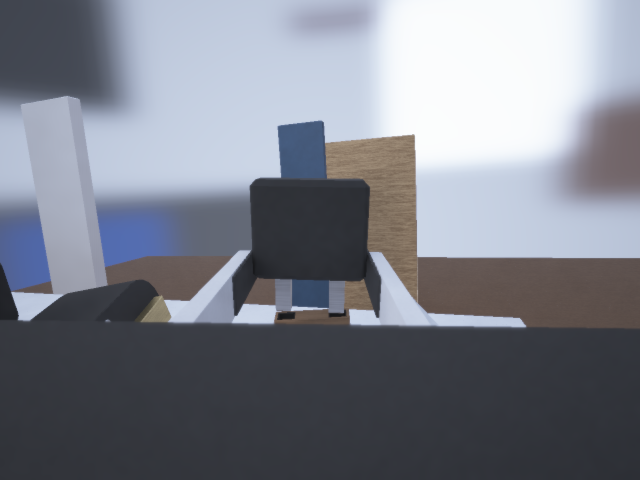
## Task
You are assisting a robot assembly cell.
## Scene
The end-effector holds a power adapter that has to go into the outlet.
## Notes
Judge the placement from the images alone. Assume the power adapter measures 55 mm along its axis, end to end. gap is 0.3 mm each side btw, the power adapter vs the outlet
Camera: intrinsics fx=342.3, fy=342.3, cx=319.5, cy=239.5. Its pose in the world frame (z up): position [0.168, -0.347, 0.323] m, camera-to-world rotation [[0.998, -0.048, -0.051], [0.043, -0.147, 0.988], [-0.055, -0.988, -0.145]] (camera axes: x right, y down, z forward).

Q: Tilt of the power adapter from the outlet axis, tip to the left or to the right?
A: Left

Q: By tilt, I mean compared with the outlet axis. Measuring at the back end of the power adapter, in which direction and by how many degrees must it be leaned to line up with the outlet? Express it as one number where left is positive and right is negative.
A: +5°

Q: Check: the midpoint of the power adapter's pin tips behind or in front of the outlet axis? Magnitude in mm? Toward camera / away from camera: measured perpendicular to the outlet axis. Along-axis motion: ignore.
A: In front, 2.3 mm

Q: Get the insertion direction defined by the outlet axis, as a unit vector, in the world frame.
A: [0.00, 0.25, -0.97]

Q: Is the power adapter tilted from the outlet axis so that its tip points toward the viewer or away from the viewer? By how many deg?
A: Toward, 8 degrees

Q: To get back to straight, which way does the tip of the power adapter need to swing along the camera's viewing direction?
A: Away from the camera

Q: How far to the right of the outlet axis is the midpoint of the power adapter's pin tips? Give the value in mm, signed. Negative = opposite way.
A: -0.6

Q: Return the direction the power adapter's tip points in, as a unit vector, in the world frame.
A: [-0.07, 0.10, -0.99]

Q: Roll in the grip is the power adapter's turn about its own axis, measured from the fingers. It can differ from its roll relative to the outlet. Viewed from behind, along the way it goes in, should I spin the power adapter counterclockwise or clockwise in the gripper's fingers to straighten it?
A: counterclockwise

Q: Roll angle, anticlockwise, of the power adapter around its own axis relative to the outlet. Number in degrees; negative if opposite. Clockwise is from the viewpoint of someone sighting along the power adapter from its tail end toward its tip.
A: -3

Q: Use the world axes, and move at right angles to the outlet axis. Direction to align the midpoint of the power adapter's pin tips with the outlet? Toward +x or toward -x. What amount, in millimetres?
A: +x, 0.4 mm
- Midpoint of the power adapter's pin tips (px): [310, 310]
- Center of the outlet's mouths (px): [311, 314]
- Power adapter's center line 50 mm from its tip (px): [310, 191]
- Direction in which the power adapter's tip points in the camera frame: [-0.01, 0.97, 0.25]
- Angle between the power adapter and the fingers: 90 degrees
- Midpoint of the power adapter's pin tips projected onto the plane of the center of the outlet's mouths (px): [310, 317]
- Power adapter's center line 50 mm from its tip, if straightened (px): [299, 194]
